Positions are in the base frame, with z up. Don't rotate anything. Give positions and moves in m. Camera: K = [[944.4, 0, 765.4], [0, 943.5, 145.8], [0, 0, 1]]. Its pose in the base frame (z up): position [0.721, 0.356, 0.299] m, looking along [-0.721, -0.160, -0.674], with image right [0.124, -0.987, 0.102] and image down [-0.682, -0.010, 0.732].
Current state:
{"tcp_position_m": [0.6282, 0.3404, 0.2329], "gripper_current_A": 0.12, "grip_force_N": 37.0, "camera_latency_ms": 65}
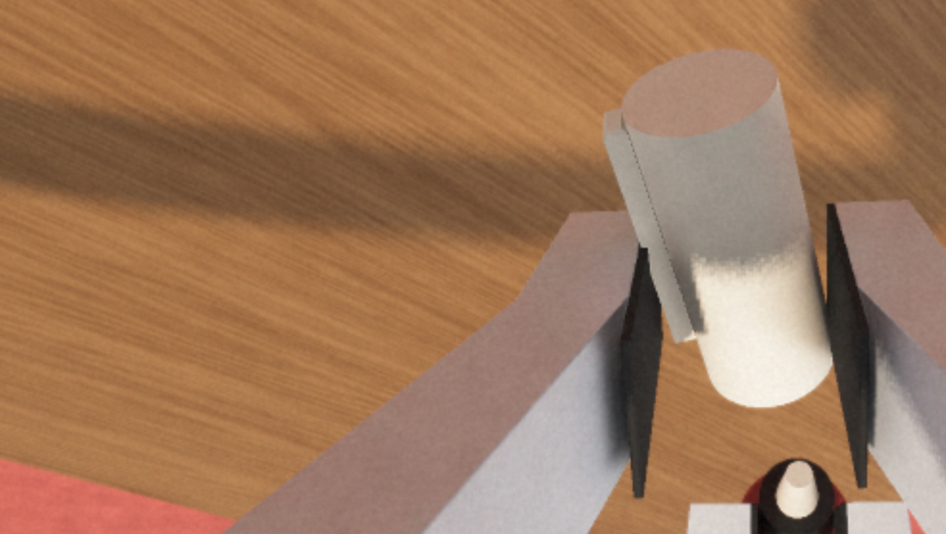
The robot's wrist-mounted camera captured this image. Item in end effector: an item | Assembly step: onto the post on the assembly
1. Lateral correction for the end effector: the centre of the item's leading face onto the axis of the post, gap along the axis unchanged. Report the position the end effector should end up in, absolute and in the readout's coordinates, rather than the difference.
[0.6281, 0.3366, 0.2383]

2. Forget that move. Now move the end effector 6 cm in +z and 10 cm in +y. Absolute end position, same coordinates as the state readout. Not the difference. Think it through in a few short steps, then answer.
Now at [0.6282, 0.3404, 0.2329]
Move by [0.0000, 0.1000, 0.0600]
x: 0.6282 + 0.0000 = 0.6282
y: 0.3404 + 0.1000 = 0.4404
z: 0.2329 + 0.0600 = 0.2929
Final answer: [0.6282, 0.4404, 0.2929]
